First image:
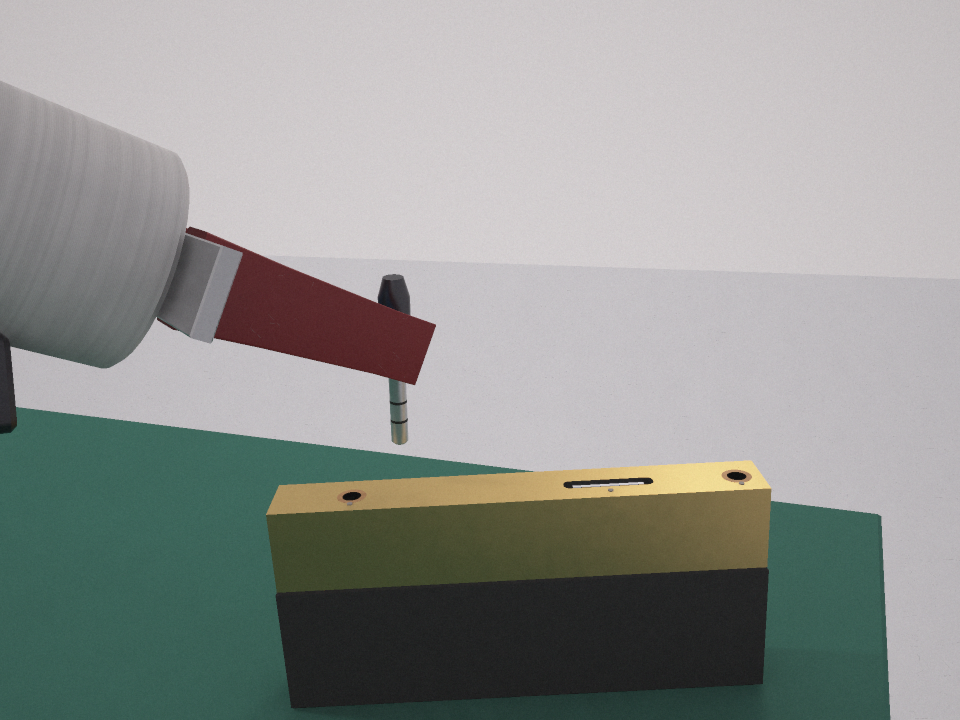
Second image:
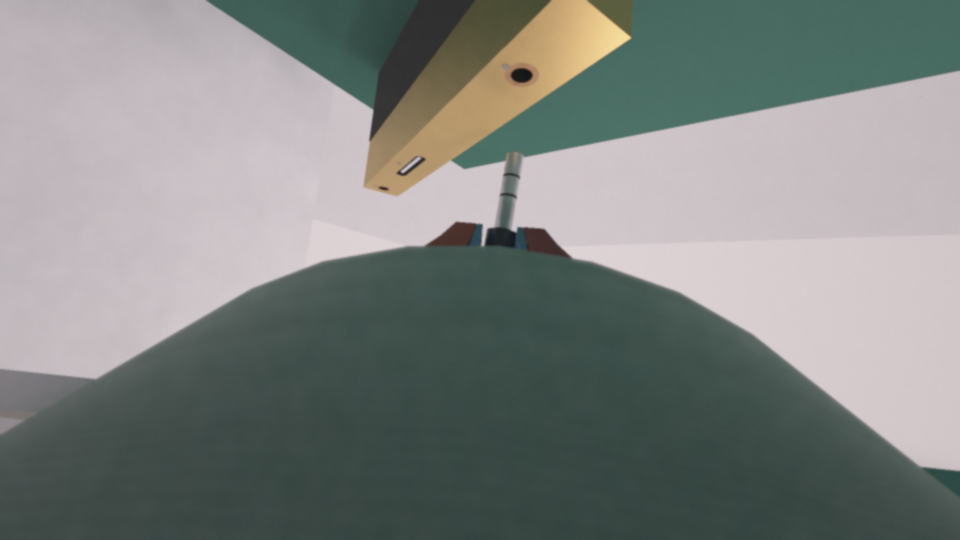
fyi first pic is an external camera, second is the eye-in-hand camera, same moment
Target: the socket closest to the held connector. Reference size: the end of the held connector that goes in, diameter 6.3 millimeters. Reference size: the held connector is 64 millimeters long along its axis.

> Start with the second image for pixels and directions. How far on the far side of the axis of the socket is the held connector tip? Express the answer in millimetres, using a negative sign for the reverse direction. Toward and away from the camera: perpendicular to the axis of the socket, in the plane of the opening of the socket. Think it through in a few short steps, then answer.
The second image: tip at (515, 153), socket at (521, 75)
The first image: tip at (400, 442), socket at (351, 496)
Let g be the gap along the axis, d the offset away from the second image's camera, and s the offset to the right in the second image
s ≈ 0.3 mm
In the second image it looks 25.0 mm out along the axis: 0.8 g + 0.6 d = 25.0
In the first image it looks 19.8 mm across the axis (right is positive): 0.89 d - 0.45 s = 19.8
Solving: g = 14.5 mm, d = 22.4 mm
So: 22.4

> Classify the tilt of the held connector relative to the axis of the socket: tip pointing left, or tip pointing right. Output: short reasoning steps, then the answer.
Tip at (515, 153)
30 mm back along its center line: (502, 232)
If it were straight, that would be at (508, 232)
The difference has a component of 6.4 px left
At about 2.8 px/mm, that's 6.4 / 2.8 = 2.3 mm
Its rear end leans asin(2.3 / 30) = 4° that way, so its tip points right
So: Right
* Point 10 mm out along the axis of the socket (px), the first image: (349, 471)
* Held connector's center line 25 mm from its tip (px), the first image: (397, 380)
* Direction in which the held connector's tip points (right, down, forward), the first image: [0.01, 0.93, 0.37]
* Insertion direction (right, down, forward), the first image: [0.05, 0.95, 0.31]
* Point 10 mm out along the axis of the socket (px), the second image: (519, 105)
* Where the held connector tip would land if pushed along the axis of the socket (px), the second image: (518, 116)
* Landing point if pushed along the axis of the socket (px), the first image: (403, 477)
